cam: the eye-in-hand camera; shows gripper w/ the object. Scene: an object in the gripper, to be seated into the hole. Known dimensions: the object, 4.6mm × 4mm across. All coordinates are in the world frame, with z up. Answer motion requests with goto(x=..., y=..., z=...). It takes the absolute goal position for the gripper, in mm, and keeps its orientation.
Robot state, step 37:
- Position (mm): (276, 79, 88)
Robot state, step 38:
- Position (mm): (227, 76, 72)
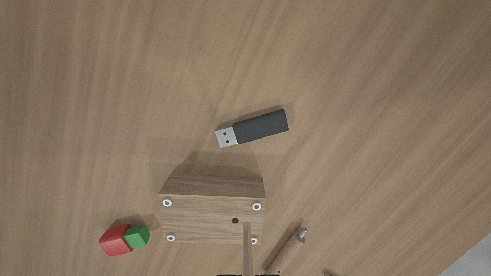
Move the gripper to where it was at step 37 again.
goto(x=276, y=79, z=88)

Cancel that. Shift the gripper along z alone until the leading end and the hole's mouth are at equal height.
goto(x=227, y=76, z=61)
